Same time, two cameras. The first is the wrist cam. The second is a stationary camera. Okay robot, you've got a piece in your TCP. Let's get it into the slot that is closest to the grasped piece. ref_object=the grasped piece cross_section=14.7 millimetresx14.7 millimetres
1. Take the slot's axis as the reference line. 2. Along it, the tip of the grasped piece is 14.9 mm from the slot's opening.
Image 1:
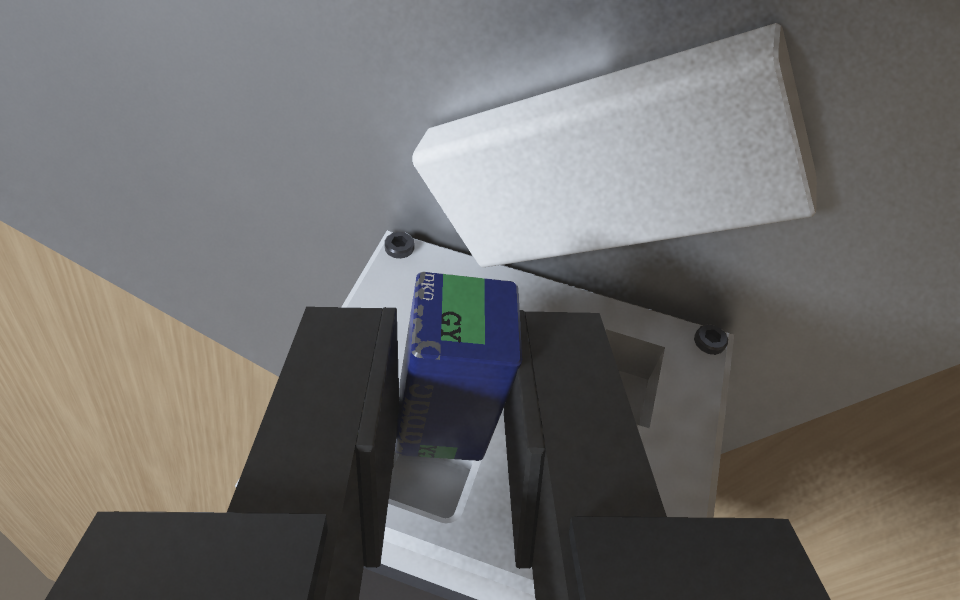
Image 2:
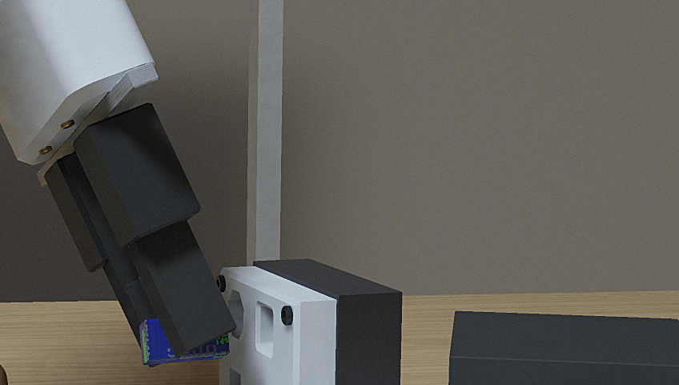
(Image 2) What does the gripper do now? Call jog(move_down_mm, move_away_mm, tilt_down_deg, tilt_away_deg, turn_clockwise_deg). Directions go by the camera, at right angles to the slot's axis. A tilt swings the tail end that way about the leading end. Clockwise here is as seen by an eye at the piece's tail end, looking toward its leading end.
jog(-1.5, -2.0, -1, -5, 19)
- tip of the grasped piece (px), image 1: [440, 418]
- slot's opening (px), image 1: [426, 463]
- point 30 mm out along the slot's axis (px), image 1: [429, 376]
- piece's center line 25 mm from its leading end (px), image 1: [463, 332]
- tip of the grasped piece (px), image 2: [223, 336]
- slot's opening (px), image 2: [264, 329]
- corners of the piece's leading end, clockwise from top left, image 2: [217, 318], [226, 312], [230, 353], [221, 358]
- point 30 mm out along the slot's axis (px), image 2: [184, 334]
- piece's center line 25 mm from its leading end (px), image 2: [154, 341]
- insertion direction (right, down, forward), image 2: [0.92, -0.02, 0.40]
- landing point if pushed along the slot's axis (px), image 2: [262, 333]
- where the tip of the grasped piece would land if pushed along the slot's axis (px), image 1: [437, 457]
